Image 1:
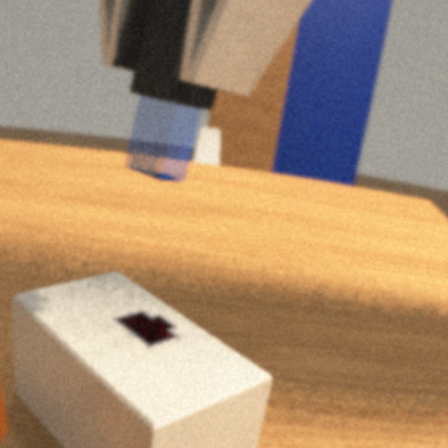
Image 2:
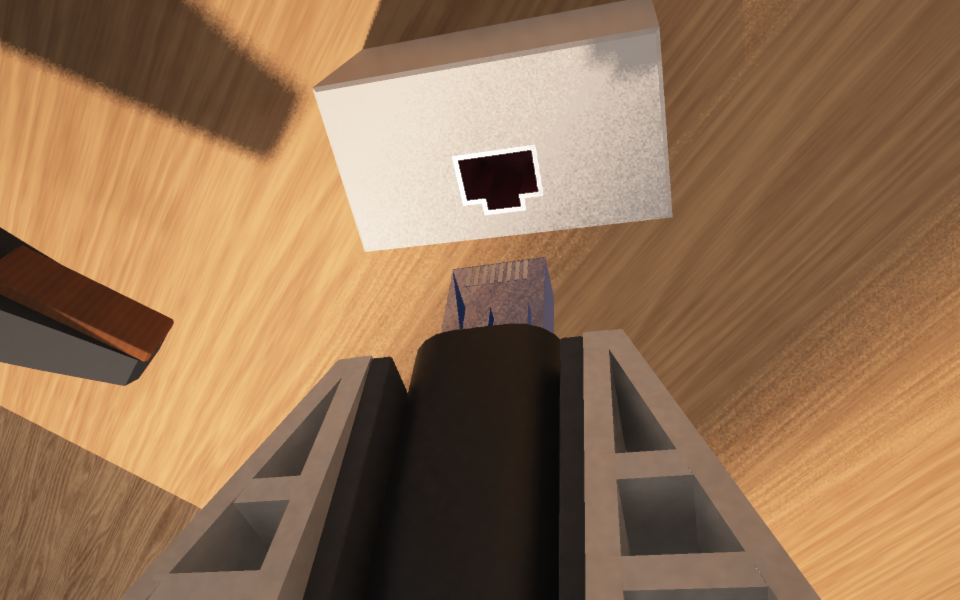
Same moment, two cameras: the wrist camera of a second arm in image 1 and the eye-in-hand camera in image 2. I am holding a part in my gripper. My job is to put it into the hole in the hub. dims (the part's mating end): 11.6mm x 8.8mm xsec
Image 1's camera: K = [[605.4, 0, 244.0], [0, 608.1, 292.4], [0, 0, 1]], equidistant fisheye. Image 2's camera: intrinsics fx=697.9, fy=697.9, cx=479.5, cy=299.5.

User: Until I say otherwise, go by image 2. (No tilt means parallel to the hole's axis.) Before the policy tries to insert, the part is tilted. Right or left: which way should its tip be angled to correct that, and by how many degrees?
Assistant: Right, 5.8 degrees
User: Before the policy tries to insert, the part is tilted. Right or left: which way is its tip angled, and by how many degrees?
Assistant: Left, 5.8 degrees
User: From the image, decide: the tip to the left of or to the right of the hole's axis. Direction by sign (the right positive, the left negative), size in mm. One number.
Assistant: +5
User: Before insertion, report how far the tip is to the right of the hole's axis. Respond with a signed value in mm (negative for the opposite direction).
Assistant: +5
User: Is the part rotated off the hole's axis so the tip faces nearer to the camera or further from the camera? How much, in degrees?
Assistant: 7.2° nearer
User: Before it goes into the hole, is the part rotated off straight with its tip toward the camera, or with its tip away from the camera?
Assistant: It's rotated with its tip toward the camera.
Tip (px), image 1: (153, 174)
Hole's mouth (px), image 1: (145, 327)
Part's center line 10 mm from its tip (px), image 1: (164, 126)
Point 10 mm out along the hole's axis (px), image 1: (149, 286)
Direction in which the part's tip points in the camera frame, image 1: [-0.24, 0.93, 0.29]
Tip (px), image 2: (504, 282)
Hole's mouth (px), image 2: (498, 176)
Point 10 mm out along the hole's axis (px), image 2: (489, 200)
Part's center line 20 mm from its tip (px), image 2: (491, 404)
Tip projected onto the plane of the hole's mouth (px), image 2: (529, 182)
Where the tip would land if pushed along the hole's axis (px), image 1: (139, 316)
